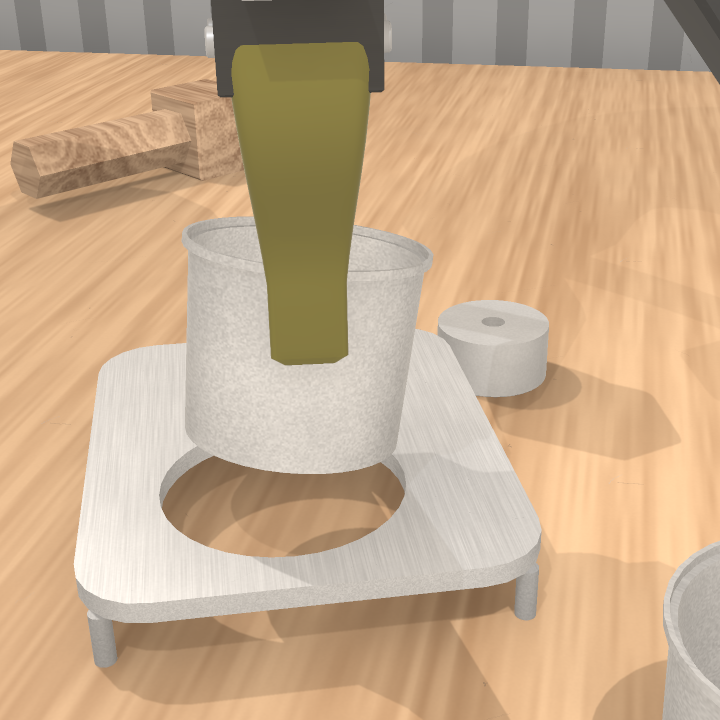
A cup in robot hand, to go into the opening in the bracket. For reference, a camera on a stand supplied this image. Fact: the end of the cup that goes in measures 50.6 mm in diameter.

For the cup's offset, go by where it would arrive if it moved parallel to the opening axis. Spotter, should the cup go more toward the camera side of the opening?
No

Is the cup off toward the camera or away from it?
toward

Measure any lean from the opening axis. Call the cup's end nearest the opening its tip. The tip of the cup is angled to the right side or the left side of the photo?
It is angled to the left side.

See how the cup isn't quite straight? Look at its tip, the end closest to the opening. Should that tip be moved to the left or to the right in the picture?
Right

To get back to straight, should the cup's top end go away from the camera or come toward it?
Toward

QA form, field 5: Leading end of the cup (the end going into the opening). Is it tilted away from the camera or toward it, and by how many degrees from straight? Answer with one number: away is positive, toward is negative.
-8°

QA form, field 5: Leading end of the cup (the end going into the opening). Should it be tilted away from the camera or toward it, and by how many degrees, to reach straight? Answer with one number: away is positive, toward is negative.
8°

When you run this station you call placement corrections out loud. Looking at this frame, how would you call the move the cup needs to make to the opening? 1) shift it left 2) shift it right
1
